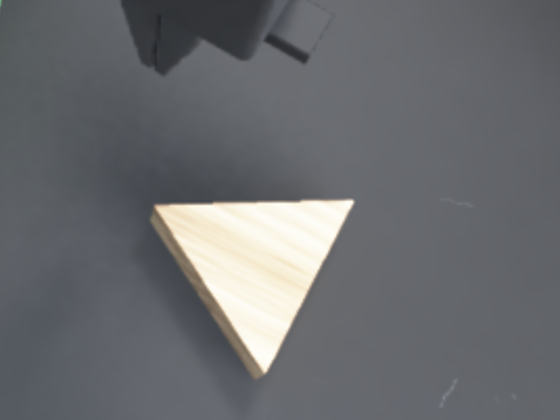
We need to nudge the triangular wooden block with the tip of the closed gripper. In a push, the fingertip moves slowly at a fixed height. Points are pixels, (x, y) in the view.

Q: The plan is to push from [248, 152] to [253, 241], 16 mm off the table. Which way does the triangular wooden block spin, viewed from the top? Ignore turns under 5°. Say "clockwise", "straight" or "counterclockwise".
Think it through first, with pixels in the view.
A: In the view, it goes mostly down.
The center of mass is at [252, 265].
The push's line passes through the center of mass.
Pushing down, through the center of mass, slides it with almost no turn.
Answer: straight
